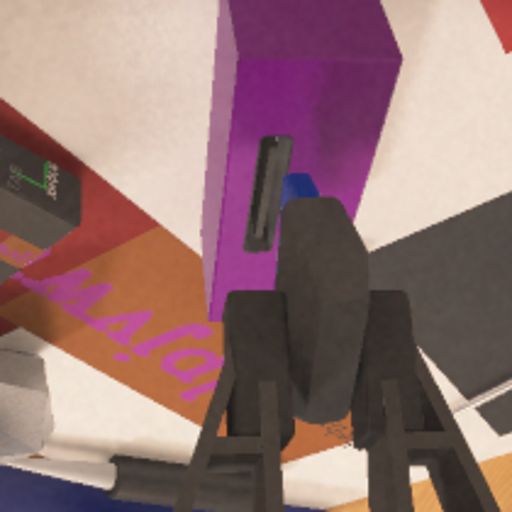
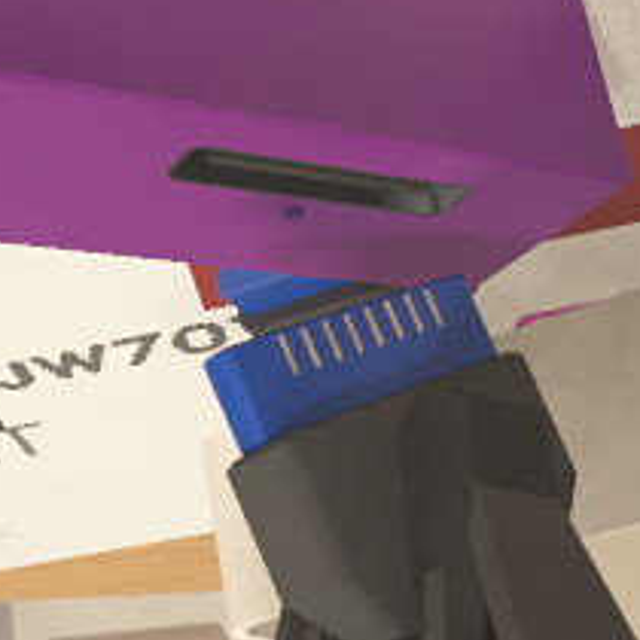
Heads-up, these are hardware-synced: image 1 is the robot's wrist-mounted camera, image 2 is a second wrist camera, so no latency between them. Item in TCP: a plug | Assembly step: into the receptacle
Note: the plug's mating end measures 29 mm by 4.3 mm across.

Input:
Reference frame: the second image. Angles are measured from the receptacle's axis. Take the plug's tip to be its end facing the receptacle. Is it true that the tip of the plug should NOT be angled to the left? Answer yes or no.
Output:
yes
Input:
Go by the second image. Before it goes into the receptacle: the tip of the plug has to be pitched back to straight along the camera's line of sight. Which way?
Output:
Away from the lens
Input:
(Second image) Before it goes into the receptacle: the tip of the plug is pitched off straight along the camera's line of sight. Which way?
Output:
Toward the lens
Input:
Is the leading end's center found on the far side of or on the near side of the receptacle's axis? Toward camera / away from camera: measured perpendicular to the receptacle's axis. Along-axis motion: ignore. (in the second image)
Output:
Far side
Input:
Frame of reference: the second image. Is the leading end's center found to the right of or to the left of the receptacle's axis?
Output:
Left
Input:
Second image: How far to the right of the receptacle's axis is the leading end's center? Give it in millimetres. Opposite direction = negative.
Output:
-1.1
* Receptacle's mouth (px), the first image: (266, 198)
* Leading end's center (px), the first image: (289, 252)
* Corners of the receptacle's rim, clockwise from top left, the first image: (262, 136), (292, 136), (269, 251), (244, 251)
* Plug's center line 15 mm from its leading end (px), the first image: (314, 311)
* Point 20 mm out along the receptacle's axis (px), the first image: (281, 298)
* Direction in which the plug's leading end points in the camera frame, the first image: [-0.09, -0.61, 0.79]
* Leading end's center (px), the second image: (338, 315)
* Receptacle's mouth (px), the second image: (324, 183)
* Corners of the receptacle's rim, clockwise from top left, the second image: (193, 147), (470, 190), (437, 215), (166, 176)
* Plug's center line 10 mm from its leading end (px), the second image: (384, 420)
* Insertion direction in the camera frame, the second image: [-0.13, -0.94, 0.31]
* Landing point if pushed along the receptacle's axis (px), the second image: (314, 197)
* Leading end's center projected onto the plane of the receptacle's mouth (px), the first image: (280, 196)
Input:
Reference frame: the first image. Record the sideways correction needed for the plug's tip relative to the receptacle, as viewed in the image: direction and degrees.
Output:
Right, 7.9°
